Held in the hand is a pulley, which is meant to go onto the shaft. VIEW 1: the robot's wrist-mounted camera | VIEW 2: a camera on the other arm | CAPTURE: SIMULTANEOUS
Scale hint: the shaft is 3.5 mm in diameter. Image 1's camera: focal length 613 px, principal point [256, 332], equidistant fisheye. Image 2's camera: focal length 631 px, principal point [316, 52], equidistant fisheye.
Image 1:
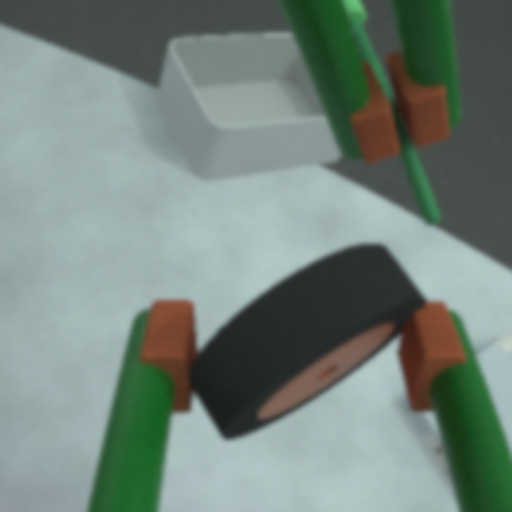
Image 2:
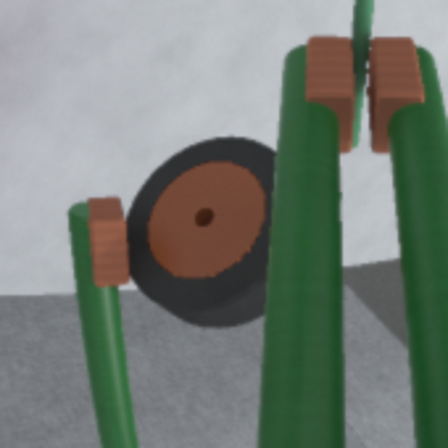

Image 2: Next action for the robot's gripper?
Tilt the pulley's back end 20 degrees to the left and 5 degrees nearer to the camera, pivoting on its leading end. Shift the pulley 31.7 mm to the right and 7.9 mm further from the camera. Then guide it straight on.
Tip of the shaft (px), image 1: [433, 223]
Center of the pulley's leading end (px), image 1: [289, 317]
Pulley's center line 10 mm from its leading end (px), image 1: [320, 362]
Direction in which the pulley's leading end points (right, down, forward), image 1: [-0.53, -0.80, 0.27]
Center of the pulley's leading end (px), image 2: [204, 217]
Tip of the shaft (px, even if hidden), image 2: [350, 144]
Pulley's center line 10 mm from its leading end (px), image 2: [223, 236]
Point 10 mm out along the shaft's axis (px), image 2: [347, 173]
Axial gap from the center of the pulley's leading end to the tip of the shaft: 13.7 mm
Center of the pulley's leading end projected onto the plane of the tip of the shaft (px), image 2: [196, 179]
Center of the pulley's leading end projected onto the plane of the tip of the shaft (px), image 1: [273, 250]
